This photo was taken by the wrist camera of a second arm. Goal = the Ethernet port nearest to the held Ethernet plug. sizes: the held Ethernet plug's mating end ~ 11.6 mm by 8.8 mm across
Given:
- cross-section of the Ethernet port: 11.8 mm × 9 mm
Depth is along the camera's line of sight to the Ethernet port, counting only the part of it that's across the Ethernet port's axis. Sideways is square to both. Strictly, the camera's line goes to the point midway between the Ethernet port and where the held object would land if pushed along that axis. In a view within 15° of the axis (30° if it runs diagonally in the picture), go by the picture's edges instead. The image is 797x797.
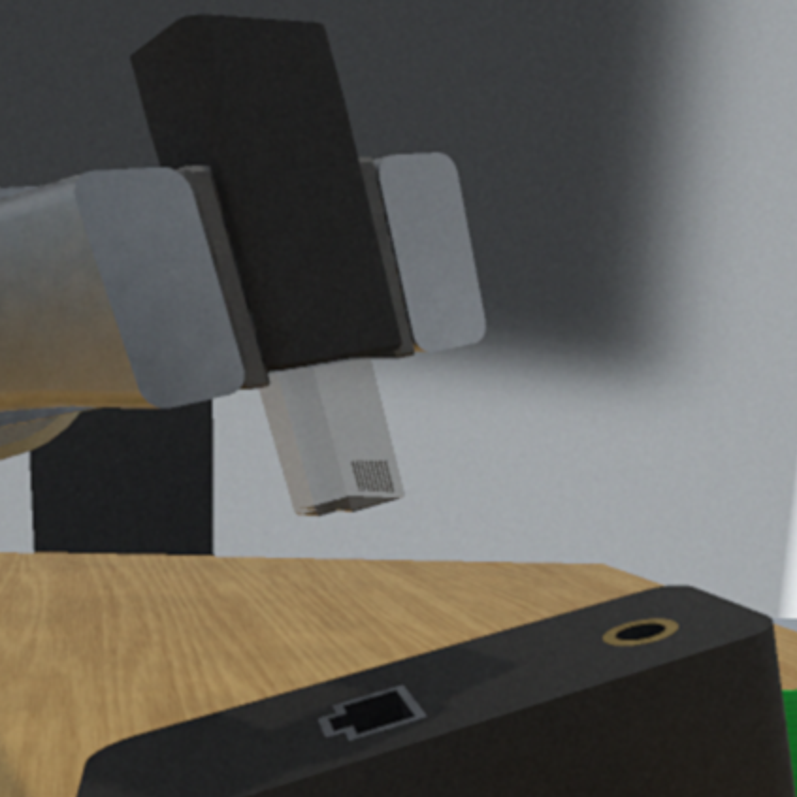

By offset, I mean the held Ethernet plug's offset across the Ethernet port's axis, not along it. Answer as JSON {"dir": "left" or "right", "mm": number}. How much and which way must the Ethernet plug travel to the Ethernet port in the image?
{"dir": "left", "mm": 3.3}
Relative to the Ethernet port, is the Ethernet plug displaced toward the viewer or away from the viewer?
Toward the viewer
